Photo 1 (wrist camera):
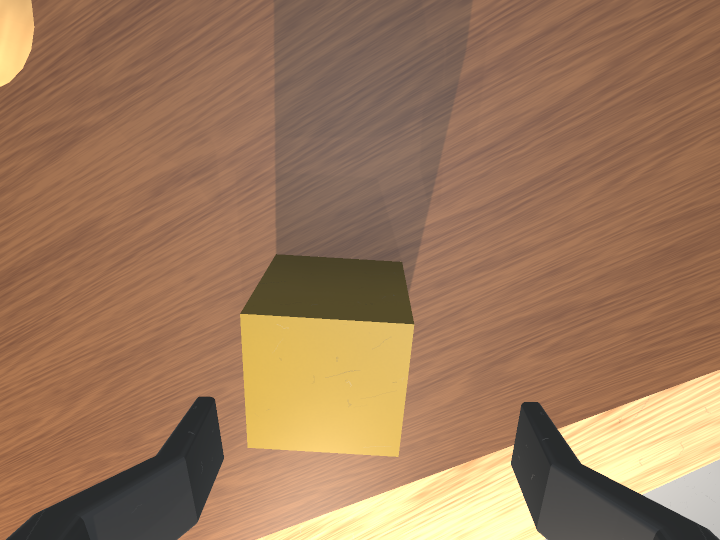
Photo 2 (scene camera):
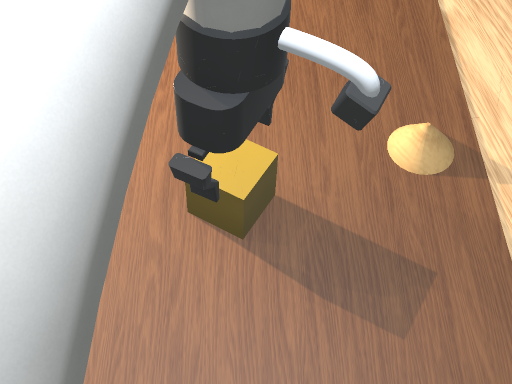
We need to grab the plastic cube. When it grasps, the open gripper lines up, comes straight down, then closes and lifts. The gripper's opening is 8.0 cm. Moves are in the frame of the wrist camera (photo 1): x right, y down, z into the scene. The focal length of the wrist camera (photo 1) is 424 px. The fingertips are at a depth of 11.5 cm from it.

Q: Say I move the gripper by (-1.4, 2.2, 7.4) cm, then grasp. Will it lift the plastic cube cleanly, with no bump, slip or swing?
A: No.

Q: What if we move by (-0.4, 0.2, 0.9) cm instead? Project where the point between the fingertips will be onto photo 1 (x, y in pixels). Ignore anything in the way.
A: (352, 426)

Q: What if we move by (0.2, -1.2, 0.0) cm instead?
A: (373, 389)

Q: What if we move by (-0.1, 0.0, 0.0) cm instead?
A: (362, 432)

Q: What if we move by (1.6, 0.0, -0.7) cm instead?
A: (428, 442)
